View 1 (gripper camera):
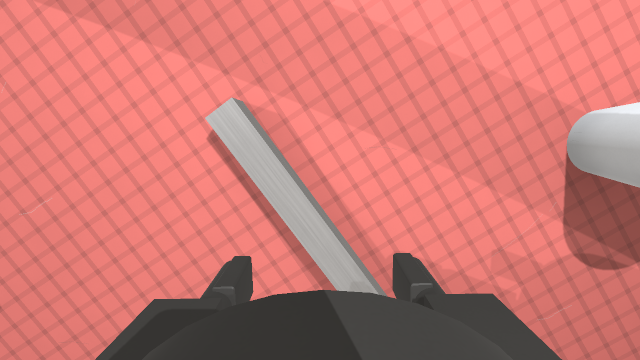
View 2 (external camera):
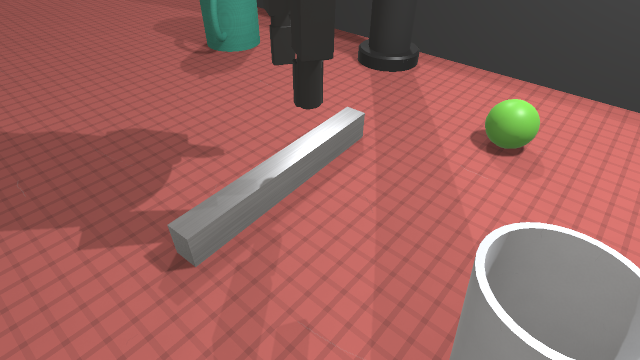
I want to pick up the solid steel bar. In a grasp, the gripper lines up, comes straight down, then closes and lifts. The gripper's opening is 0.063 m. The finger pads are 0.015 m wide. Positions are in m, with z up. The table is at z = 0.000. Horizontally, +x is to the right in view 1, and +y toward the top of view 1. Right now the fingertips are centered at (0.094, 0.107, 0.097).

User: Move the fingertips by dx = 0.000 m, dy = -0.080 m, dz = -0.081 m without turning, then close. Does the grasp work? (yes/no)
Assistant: no

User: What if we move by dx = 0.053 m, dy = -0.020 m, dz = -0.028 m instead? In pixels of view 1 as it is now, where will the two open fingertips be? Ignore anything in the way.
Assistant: (360, 286) and (476, 284)

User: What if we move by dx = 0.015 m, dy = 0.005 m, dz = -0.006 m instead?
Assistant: (286, 257) and (421, 255)
